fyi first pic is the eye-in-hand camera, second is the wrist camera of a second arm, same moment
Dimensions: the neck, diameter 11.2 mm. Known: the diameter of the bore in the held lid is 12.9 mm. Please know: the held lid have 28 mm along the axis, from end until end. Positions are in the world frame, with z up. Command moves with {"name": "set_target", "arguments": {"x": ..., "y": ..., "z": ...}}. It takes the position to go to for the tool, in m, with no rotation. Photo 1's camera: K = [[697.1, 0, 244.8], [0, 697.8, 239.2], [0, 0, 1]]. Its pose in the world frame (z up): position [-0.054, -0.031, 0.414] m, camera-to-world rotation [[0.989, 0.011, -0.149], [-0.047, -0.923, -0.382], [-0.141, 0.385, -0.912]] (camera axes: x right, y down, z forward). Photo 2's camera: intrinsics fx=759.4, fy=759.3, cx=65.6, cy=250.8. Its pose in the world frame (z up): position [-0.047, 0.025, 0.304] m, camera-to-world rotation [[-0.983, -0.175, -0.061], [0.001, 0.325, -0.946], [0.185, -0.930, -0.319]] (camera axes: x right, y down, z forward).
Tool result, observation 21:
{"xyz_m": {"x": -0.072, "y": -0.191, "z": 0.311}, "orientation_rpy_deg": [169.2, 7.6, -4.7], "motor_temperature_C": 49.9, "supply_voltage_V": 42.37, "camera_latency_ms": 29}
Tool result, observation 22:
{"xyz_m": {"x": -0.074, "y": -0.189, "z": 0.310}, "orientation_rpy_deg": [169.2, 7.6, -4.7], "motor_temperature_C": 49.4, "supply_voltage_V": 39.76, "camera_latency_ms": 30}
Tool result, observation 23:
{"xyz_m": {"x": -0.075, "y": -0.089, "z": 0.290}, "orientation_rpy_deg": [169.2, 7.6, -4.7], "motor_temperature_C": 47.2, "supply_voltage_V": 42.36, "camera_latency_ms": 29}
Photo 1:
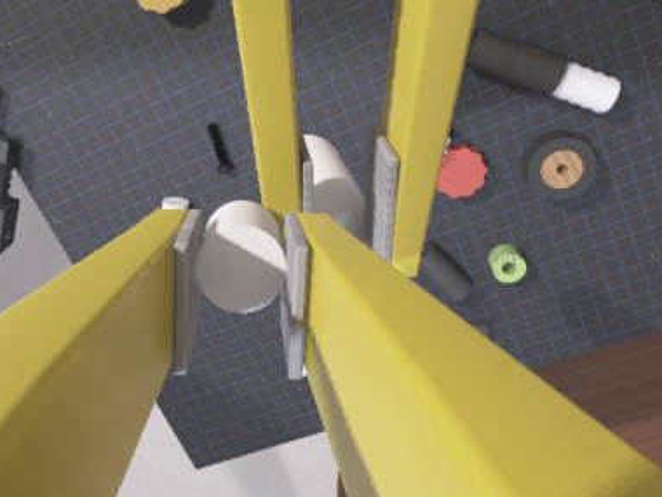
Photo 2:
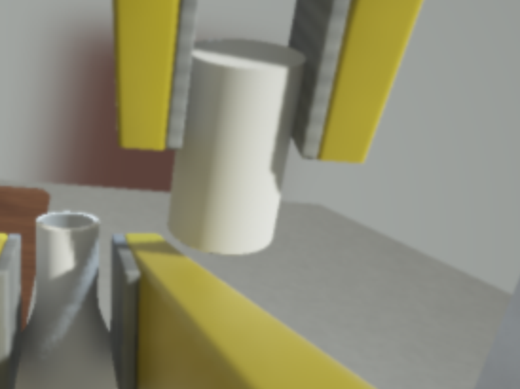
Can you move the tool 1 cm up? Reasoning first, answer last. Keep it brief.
Now at {"x": -0.075, "y": -0.089, "z": 0.290}
Move by {"x": 0.000, "y": 0.000, "z": 0.010}
x: -0.075 + 0.000 = -0.075
y: -0.089 + 0.000 = -0.089
z: 0.290 + 0.010 = 0.300
=> {"name": "set_target", "arguments": {"x": -0.075, "y": -0.089, "z": 0.300}}
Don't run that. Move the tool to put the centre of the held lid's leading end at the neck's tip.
{"name": "set_target", "arguments": {"x": -0.052, "y": -0.101, "z": 0.284}}
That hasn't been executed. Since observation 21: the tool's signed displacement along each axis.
{"x": -0.003, "y": 0.102, "z": -0.021}
